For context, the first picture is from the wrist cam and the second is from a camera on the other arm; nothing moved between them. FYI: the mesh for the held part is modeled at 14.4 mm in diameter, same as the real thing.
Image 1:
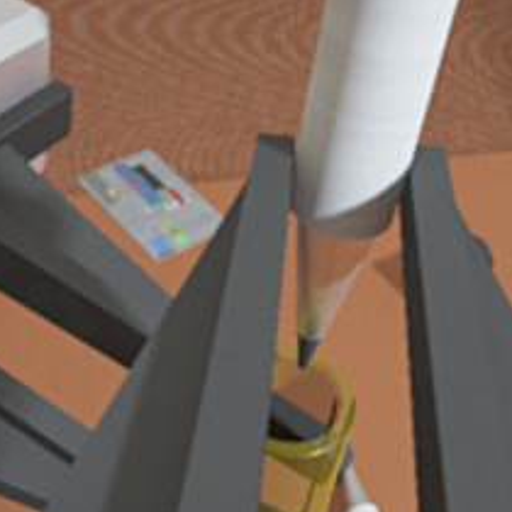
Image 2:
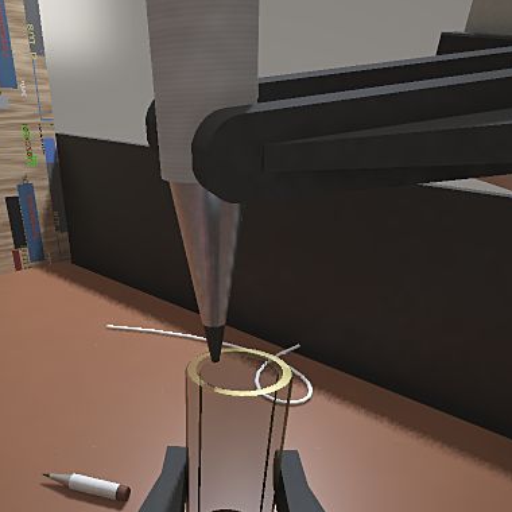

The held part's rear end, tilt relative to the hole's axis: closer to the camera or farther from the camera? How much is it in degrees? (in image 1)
farther, 4°
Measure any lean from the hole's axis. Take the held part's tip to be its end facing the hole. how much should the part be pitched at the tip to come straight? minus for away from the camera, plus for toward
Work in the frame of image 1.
-4°
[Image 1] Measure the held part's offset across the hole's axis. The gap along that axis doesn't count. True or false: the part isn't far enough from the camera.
False
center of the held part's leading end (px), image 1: [302, 365]
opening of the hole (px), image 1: [288, 395]
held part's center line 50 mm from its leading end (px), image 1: [370, 81]
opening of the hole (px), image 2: [239, 369]
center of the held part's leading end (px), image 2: [215, 361]
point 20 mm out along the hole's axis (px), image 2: [246, 262]
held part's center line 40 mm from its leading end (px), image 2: [206, 101]
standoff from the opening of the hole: 1.9 mm
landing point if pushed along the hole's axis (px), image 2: [215, 370]
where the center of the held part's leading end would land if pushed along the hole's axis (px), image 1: [300, 373]
